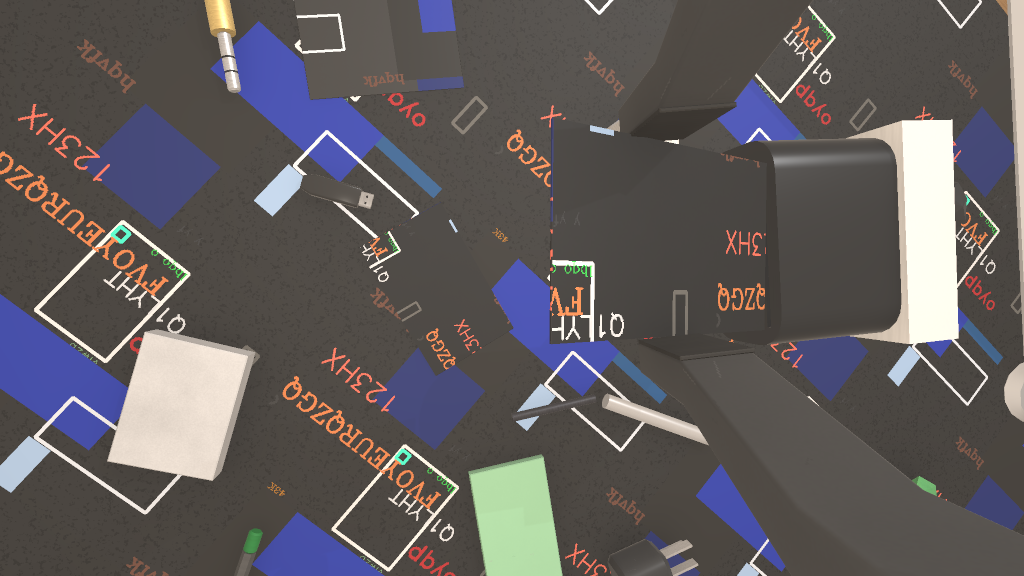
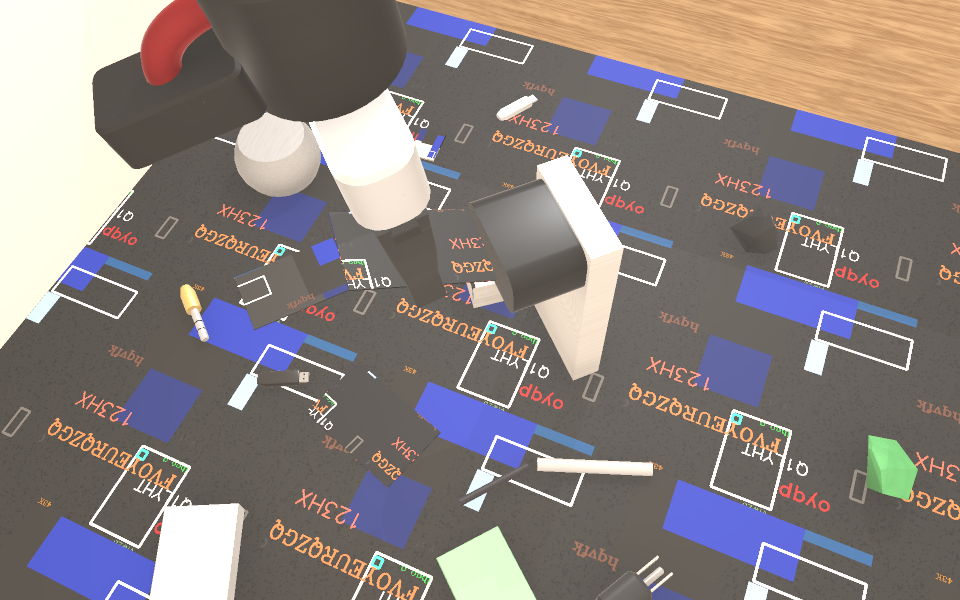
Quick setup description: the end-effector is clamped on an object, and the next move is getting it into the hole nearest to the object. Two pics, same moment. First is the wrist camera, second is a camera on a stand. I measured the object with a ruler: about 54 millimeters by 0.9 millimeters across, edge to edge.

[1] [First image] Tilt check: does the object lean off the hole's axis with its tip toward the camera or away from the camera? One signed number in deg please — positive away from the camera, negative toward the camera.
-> 21
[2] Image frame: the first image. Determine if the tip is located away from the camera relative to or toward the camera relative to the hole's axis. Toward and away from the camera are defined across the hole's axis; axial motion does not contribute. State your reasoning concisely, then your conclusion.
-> The first image: tip at (764, 247), hole at (765, 246)
The second image: tip at (482, 243), hole at (490, 246)
Let g be the gap along the axis, d the offset away from the first image's camera, and s the offset downward in the first image
s ≈ 0.2 mm
In the first image it looks 0.3 mm out along the axis: 0.8 g + 0.6 d = 0.3
In the second image it looks 3.6 mm out along the axis: 0.98 g + 0.17 d - 0.11 s = 3.6
Solving: g = 4.7 mm, d = -5.8 mm
Answer: toward
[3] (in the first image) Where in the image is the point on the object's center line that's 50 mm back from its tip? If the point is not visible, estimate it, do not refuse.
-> (656, 239)
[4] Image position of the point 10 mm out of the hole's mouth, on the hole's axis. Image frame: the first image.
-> (738, 248)
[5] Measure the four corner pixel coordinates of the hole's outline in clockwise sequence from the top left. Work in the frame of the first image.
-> (759, 166), (763, 165), (771, 326), (767, 325)
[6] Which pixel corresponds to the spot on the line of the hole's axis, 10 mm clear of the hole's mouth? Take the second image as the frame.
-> (474, 252)
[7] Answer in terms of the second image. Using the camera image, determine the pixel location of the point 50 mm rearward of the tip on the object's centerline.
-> (401, 247)
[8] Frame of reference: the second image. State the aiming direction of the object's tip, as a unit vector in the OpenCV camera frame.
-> [0.91, -0.07, 0.42]
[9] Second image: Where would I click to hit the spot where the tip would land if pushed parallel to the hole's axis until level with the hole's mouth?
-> (490, 241)
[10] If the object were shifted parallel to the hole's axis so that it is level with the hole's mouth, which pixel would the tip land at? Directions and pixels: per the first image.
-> (777, 246)
